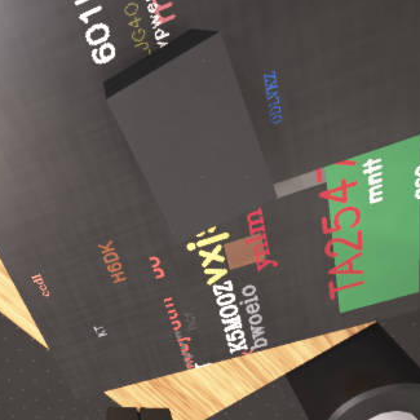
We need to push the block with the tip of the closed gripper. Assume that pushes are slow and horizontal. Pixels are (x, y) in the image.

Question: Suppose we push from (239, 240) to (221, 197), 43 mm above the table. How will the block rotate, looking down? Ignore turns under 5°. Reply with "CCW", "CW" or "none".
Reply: none
